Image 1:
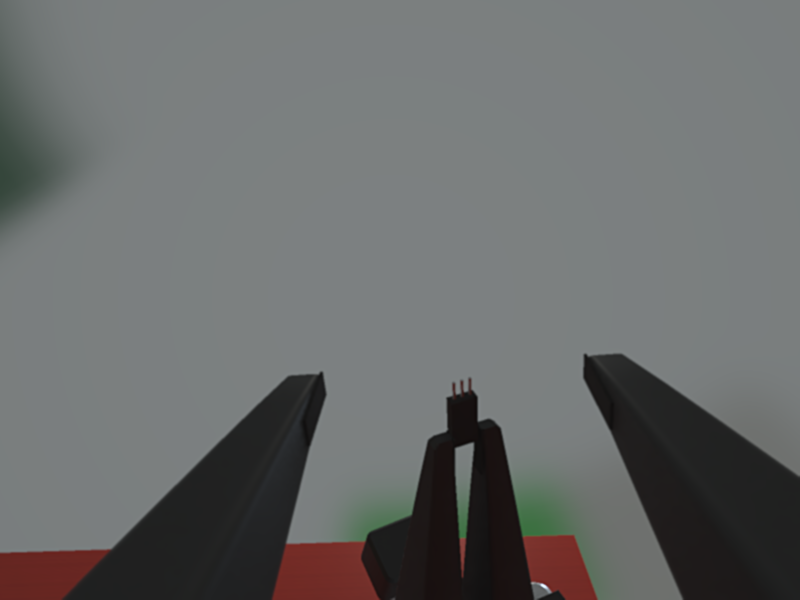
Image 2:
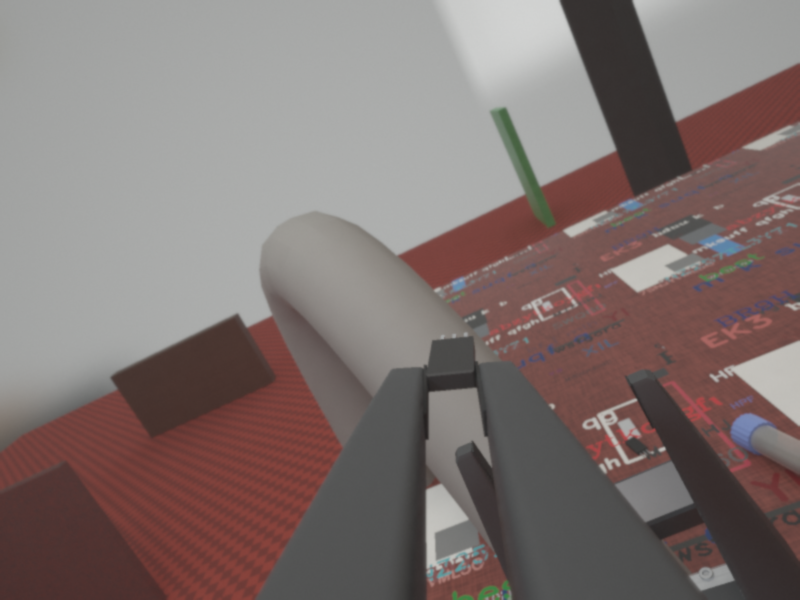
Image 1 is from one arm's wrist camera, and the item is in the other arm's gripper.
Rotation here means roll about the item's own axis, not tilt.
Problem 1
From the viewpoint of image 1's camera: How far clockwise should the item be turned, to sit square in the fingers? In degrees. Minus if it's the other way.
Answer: -3.5
